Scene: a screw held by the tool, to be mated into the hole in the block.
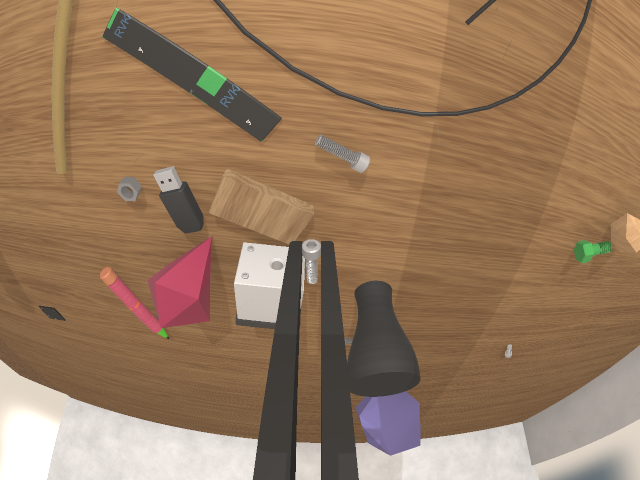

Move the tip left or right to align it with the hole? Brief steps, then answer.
Tip at (312, 280), hole at (277, 263)
Gap along the axis ≈ 2.0 mm
Pushed straight in, it lands at (311, 282)
Its miss has a component of 36.8 px right
Scale that way ≈ 1.79 px/mm
Offset = 36.8 / 1.79 = 20.6 mm
=> Left

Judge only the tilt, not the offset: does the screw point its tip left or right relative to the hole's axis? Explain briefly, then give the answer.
Tip at (312, 280)
20 mm back along its center line: (311, 255)
If it were straight, that would be at (317, 255)
The difference has a component of 5.6 px left
At about 2.0 px/mm, that's 5.6 / 2.0 = 2.8 mm
Its back end leans asin(2.8 / 20) = 8° that way, so its tip points right
=> Right

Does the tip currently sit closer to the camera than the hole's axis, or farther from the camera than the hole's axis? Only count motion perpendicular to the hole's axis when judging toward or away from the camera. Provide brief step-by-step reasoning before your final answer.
Tip at (312, 280), hole at (277, 263)
Gap along the axis ≈ 2.0 mm
Pushed straight in, it lands at (311, 282)
Its miss has a component of 14.0 px closer to the camera
Scale that way ≈ 1.37 px/mm
Offset = 14.0 / 1.37 = 10.2 mm
=> Closer

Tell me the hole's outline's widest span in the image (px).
12

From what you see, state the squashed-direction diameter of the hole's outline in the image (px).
9

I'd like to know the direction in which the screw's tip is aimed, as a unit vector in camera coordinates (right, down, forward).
[0.00, 0.72, 0.69]
